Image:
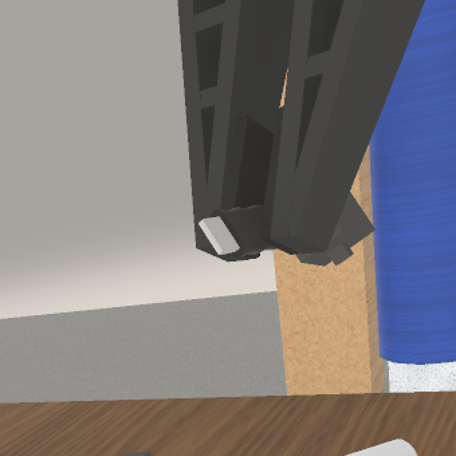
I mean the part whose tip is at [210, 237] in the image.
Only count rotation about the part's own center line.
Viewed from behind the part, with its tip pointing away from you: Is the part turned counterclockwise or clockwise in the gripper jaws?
Clockwise
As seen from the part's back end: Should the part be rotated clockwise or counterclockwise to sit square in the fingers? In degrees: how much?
Counterclockwise, 30°
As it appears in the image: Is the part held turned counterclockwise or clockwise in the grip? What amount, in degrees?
Counterclockwise, 30°
